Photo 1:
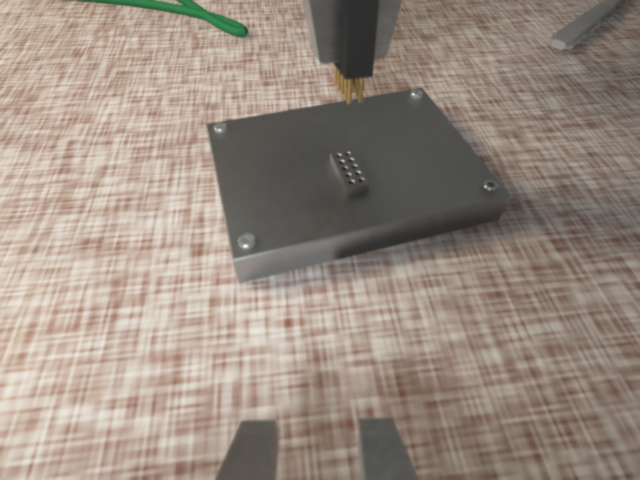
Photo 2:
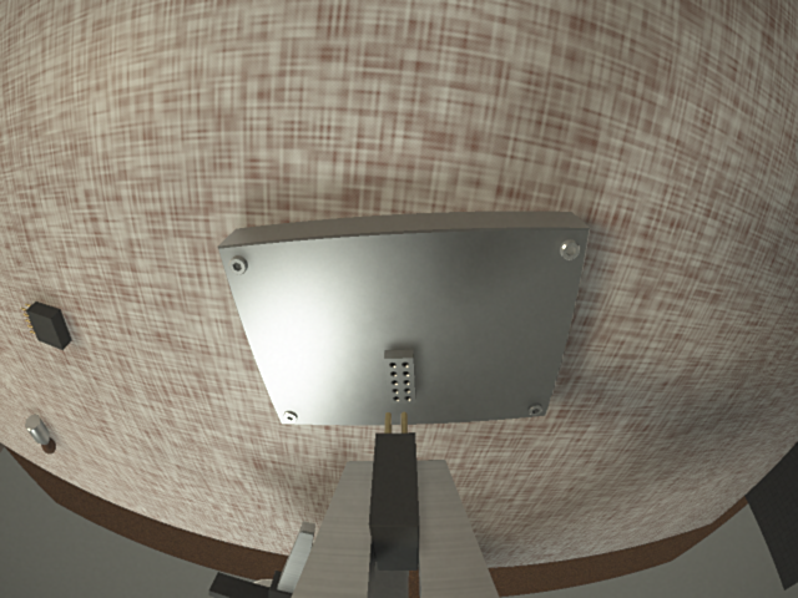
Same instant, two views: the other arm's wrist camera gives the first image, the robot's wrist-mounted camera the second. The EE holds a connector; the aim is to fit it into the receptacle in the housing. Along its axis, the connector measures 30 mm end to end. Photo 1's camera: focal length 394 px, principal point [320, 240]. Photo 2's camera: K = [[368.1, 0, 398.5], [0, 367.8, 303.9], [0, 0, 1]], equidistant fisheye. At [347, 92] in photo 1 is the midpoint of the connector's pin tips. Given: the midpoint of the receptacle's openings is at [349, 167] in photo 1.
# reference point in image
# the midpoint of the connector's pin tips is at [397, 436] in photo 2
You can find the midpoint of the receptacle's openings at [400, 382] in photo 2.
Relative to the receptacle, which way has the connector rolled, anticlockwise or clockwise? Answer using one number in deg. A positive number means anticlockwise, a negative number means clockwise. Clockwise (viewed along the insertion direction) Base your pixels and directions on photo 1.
-2
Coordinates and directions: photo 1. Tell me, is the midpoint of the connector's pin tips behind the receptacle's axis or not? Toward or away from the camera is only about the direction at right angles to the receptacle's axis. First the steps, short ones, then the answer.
Photo 1: leading end at [347, 92], receptacle at [349, 167]
Photo 2: leading end at [397, 436], receptacle at [400, 382]
Let g be the gap along the axis, d the offset away from photo 1's camera, and s the offset to the right in photo 1
s ≈ -2.3 mm
In photo 1 it looks 22.6 mm out along the axis: 0.75 g + 0.66 d + 0.01 s = 22.6
In photo 2 it looks 12.7 mm out along the axis: 0.71 g - 0.68 d + 0.21 s = 12.7
Solving: g = 24.6 mm, d = 6.3 mm
Final answer: yes
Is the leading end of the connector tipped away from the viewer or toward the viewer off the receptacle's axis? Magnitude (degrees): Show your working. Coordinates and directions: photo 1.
If it were straight, the connector would be seen about 58° from end-on
It's seen about 66° from end-on
Its rear end leans 66 - 58 = 8° away from the viewer, so its leading end points toward the viewer
Final answer: toward, 8°
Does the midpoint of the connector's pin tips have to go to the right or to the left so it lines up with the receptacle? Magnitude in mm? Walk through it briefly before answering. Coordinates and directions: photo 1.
Leading end at [347, 92], receptacle at [349, 167]
Gap along the axis ≈ 24.6 mm
Pushed straight in, it lands at [343, 155]
Its miss has a component of 6.5 px to the left
Scale that way ≈ 2.84 px/mm
Offset = 6.5 / 2.84 = 2.3 mm
Final answer: right, 2.3 mm
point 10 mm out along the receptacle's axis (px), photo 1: [351, 144]
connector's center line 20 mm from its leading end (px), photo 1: [351, 21]
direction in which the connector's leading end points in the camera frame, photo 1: [0.01, 0.72, 0.70]
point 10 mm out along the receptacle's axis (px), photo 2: [399, 408]
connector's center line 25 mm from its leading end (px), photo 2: [396, 528]
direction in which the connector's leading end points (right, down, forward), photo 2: [0.00, -0.42, 0.91]
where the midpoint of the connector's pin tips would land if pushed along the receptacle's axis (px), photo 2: [399, 365]
